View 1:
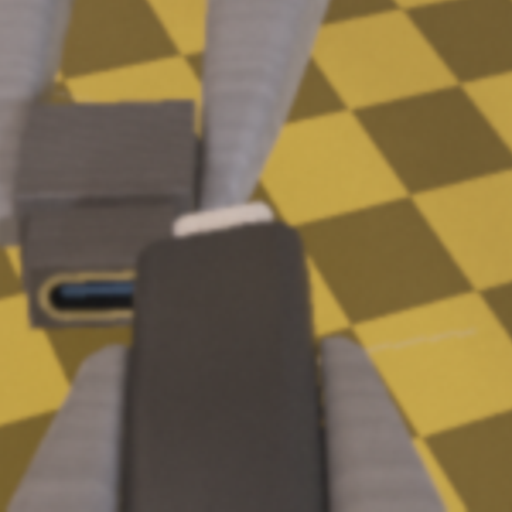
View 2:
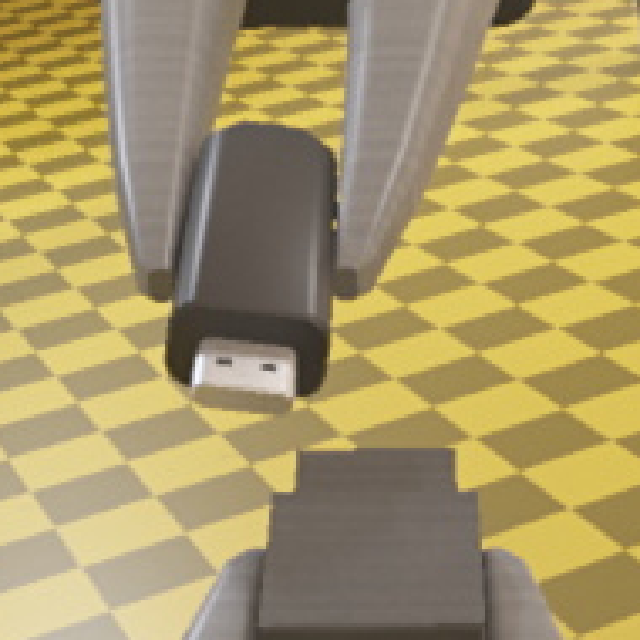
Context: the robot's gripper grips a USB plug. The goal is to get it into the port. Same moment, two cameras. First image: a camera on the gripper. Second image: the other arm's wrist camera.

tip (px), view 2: [242, 400]
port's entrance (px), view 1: [100, 295]

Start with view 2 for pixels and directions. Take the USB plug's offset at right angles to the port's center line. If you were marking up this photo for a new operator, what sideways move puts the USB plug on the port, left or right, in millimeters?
Right, 11 mm

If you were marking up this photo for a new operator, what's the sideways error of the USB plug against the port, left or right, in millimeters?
Left, 11 mm
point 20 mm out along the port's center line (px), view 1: [83, 454]
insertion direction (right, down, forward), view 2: [0.02, 0.32, -0.95]
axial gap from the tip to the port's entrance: 1 mm

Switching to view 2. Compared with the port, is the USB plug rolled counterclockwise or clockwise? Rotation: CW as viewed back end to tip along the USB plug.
counterclockwise
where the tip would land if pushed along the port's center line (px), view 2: [241, 405]
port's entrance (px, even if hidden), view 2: [377, 482]
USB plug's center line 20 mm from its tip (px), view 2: [255, 275]
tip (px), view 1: [222, 220]
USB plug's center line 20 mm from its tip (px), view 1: [224, 372]
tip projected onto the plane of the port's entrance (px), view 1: [222, 216]

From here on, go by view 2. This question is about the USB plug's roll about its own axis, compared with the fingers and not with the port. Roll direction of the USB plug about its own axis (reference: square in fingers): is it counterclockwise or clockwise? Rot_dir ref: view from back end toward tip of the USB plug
counterclockwise

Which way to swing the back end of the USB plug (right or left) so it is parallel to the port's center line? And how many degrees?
1° right

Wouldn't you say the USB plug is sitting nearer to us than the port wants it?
Yes

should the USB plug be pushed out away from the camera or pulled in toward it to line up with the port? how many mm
pushed out away from the camera, 6 mm
